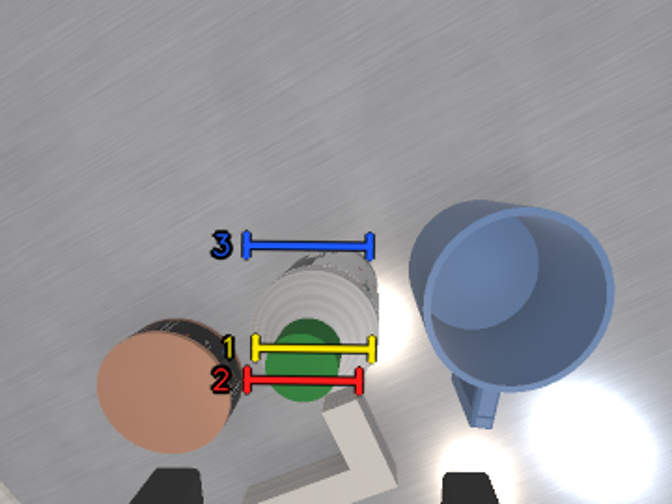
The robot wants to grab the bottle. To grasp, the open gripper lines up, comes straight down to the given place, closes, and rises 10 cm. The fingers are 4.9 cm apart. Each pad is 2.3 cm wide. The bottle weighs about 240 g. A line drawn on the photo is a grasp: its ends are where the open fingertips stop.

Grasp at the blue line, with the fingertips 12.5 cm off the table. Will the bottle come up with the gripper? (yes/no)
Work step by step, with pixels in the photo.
Open fingertips: (246, 245) and (369, 246)
Way in: clear.
Between the pads: nothing. They close 1.8 cm to the side of it.
Answer: no
